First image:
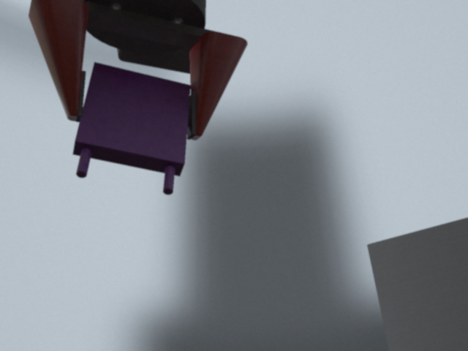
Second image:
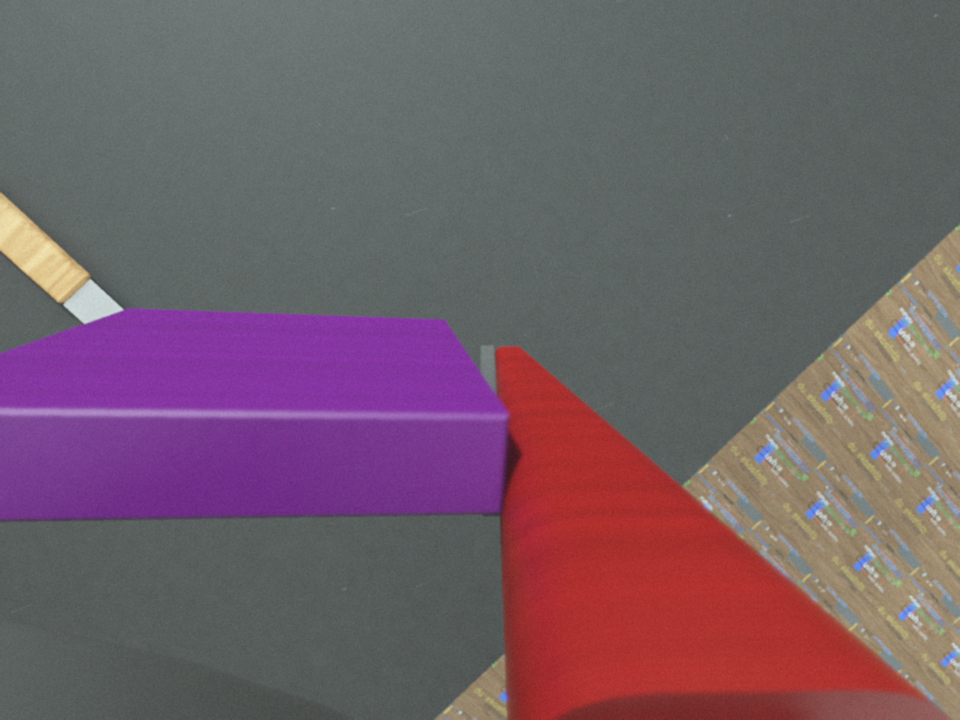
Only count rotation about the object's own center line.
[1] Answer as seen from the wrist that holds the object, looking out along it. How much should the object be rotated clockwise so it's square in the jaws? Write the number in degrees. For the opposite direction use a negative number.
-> -4

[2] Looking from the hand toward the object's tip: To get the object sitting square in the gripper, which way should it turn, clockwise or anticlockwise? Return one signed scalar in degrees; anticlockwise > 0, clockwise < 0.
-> 4

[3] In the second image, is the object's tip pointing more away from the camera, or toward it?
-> away

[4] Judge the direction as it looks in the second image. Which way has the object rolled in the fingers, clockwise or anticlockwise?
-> clockwise

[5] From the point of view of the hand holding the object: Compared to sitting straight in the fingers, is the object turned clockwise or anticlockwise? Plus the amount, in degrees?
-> clockwise, 4°
